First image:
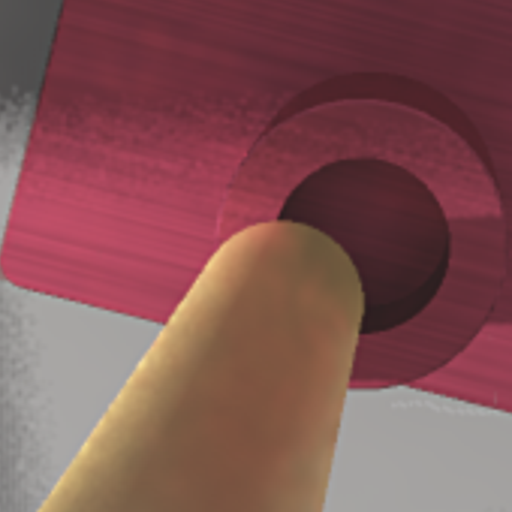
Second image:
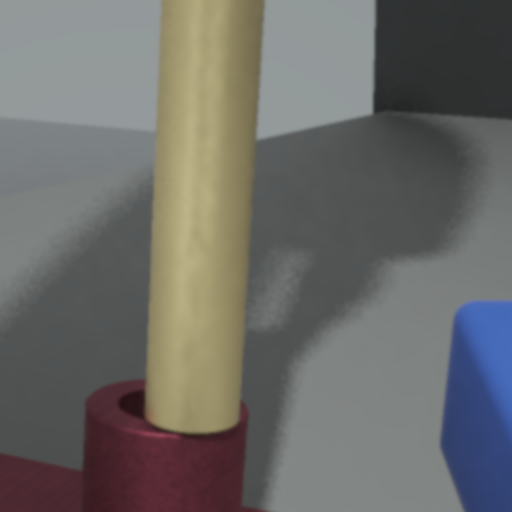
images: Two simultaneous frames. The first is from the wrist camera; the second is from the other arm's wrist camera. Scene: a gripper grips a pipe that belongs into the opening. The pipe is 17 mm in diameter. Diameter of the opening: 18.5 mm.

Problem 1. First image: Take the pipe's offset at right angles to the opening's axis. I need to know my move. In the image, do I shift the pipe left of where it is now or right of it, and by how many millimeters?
Right of it, 8.3 mm

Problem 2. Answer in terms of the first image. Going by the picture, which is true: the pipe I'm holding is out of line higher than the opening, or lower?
lower

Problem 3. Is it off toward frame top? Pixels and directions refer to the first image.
No
